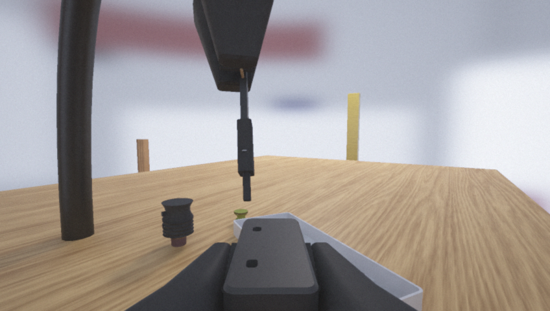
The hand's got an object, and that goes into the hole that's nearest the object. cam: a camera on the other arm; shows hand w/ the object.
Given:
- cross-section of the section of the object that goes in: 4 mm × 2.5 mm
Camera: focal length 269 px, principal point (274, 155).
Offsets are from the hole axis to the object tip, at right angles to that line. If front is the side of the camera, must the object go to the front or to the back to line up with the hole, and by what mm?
To the back, 5.9 mm.
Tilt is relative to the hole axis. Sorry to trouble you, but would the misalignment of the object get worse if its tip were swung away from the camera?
No
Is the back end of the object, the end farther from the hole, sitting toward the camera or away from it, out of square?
Away from it
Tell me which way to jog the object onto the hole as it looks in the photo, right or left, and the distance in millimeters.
Right, 3.3 millimeters
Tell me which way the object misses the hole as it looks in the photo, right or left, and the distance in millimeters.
Left, 3.3 millimeters
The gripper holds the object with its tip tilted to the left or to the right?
The tip is tilted to the right.
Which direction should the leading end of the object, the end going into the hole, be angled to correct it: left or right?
left
